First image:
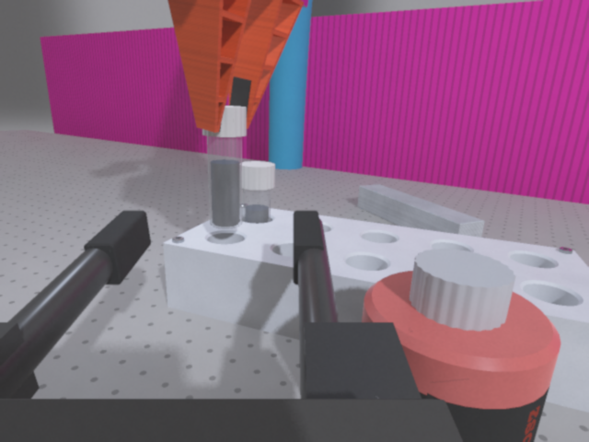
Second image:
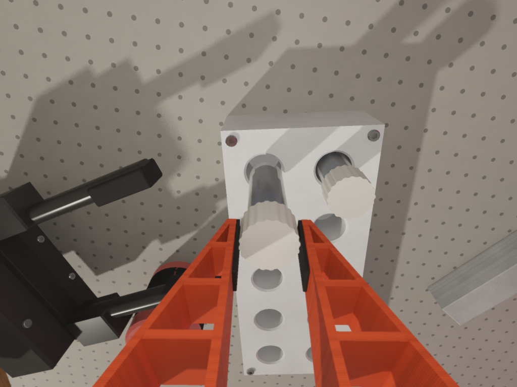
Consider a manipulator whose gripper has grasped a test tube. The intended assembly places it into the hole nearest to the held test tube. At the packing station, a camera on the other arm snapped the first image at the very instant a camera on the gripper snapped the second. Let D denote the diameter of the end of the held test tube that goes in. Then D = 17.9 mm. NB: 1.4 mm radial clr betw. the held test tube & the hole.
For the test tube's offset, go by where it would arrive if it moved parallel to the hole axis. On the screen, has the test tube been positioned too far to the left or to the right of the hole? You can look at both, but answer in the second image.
It has been positioned too far to the right.

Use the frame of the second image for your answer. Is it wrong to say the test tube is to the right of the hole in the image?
No

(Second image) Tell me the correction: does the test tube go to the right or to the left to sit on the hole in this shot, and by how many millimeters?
To the left, 0.9 millimeters
